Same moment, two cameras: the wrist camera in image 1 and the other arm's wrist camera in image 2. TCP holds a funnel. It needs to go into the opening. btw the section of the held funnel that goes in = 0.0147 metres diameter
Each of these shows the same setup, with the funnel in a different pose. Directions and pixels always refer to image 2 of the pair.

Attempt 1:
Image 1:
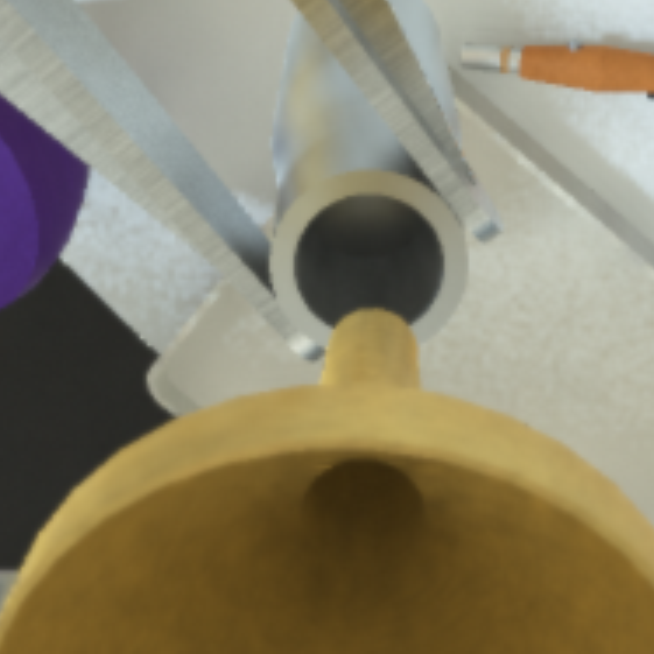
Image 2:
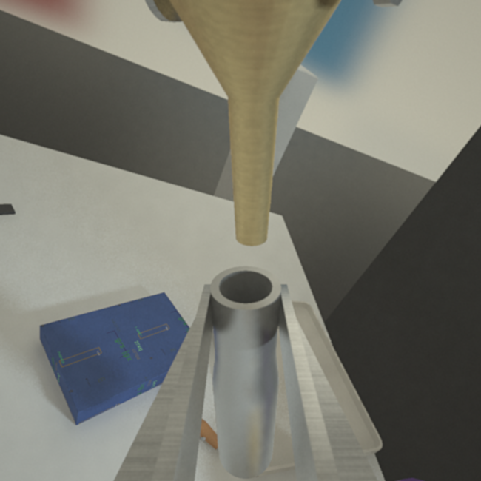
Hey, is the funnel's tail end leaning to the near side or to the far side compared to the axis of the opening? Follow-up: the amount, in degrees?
2.8° to the near side
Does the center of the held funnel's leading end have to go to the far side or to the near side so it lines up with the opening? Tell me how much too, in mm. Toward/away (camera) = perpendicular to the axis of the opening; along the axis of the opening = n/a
3.5 mm to the near side
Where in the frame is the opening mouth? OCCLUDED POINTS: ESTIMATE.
(245, 286)

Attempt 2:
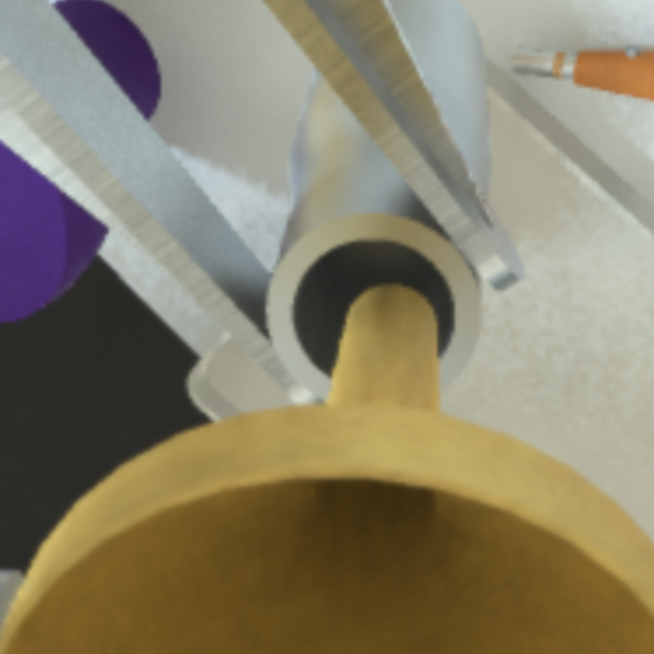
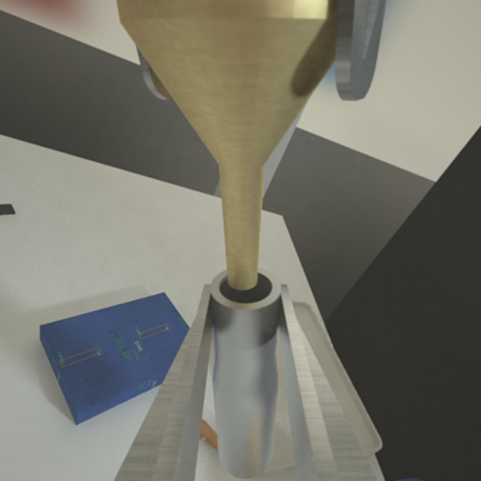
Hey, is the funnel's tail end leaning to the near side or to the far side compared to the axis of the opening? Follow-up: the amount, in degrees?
0.2° to the near side
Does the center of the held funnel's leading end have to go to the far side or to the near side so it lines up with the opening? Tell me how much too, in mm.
2.2 mm to the near side
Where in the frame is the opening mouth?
(245, 286)

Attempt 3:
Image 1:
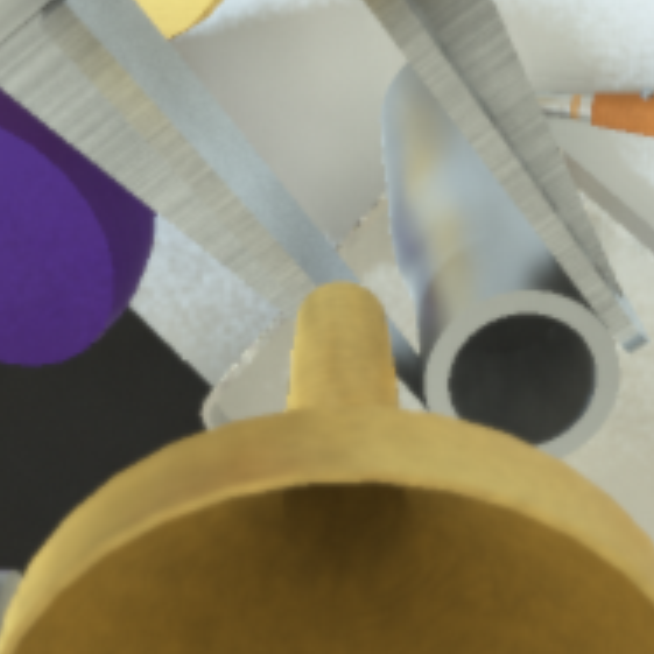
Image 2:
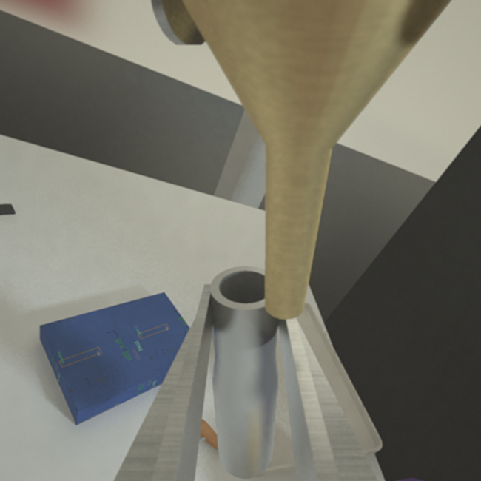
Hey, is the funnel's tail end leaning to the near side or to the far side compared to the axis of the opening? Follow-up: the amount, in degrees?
0.0°
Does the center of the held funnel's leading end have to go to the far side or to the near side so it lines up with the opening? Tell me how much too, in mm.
26.8 mm to the far side
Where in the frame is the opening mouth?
(245, 286)
